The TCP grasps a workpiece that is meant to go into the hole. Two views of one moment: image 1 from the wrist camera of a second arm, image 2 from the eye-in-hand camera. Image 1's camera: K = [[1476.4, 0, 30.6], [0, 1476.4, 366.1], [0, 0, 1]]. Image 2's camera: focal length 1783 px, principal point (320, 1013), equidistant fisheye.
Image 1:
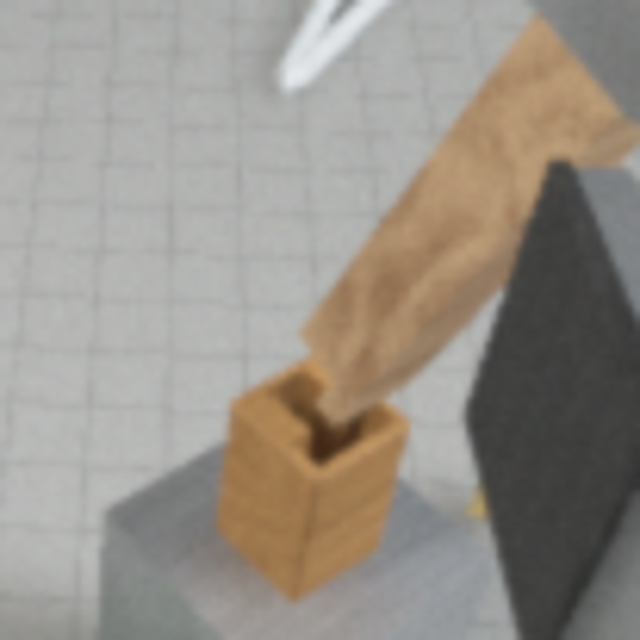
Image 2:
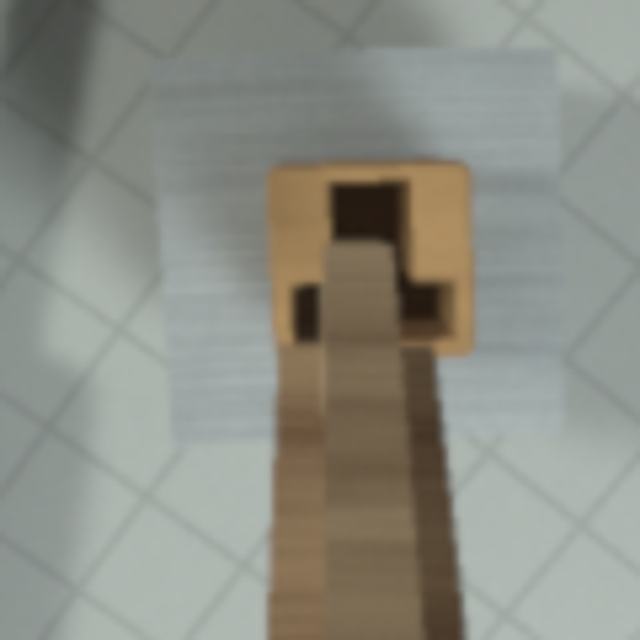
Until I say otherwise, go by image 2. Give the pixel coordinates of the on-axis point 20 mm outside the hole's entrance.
(385, 281)

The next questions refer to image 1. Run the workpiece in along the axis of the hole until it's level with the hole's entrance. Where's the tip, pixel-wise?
(328, 432)

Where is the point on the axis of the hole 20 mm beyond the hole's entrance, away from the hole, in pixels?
(347, 274)

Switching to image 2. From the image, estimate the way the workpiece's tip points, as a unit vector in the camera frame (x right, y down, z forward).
[0.00, -0.75, 0.66]

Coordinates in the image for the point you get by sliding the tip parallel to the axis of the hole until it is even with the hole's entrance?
(352, 300)

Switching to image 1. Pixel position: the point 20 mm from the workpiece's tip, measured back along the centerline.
(422, 270)

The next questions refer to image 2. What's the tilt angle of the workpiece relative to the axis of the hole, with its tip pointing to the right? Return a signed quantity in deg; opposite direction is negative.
1

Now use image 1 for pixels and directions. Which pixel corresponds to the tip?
(341, 365)

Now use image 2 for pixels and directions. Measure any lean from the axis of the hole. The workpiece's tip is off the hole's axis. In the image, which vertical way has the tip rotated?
Up

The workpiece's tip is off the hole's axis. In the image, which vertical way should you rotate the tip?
Down

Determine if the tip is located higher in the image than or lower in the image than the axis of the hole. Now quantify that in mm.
3 mm lower

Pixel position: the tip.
(356, 313)

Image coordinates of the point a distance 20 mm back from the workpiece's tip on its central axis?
(362, 468)

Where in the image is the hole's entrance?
(372, 261)

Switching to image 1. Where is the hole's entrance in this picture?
(320, 410)

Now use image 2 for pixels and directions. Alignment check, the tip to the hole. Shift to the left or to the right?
Right
